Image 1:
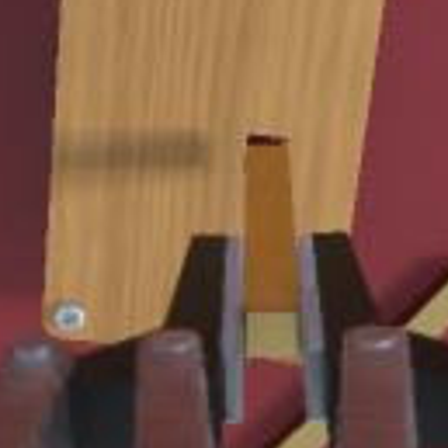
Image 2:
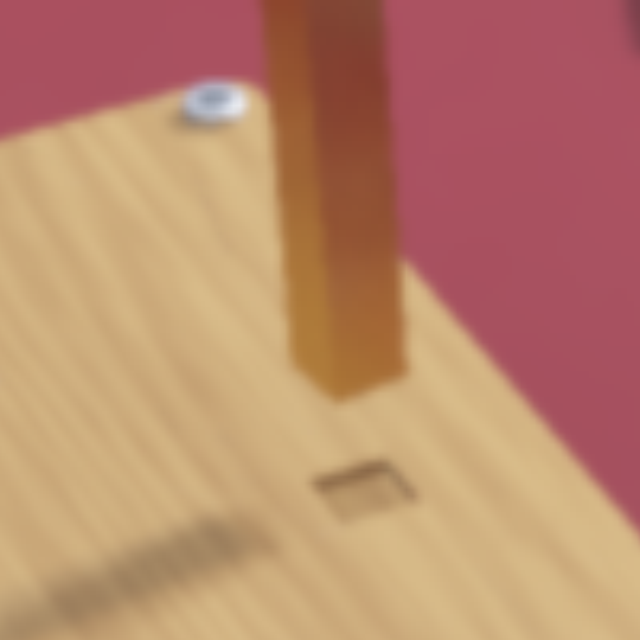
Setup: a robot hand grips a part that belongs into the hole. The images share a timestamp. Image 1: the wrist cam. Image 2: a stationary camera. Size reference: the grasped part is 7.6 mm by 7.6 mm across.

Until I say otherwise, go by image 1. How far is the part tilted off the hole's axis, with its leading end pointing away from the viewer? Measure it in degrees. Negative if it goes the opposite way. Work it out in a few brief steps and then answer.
Leading end at (267, 164)
50 mm back along its center line: (270, 267)
If it were straight, that would be at (270, 264)
The difference has a component of 2.9 px away from the viewer
At about 6.37 px/mm, that's 2.9 / 6.37 = 0.5 mm
Its tail end leans asin(0.5 / 50) = 1° that way, so its leading end points toward the viewer
Answer: -1

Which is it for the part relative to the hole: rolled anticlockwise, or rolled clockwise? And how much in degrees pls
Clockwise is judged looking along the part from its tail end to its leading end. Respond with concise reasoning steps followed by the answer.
Across its leading end, its midline runs from (250, 164) to (285, 163)
Matched to the hole, that would run from (250, 162) to (285, 166)
So it's rolled about 8° anticlockwise
Answer: anticlockwise, 8°
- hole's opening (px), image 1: (265, 155)
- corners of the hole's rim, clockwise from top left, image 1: (247, 133), (287, 138), (283, 176), (243, 171)
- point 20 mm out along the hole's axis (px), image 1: (266, 187)
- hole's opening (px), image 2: (364, 490)
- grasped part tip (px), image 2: (349, 375)
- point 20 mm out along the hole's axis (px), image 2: (349, 302)
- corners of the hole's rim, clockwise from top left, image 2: (306, 480), (386, 456), (422, 500), (342, 525)
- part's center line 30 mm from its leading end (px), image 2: (328, 82)
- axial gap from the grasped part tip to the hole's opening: 11.4 mm
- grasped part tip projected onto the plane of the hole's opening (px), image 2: (358, 480)
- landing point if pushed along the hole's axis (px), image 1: (267, 146)
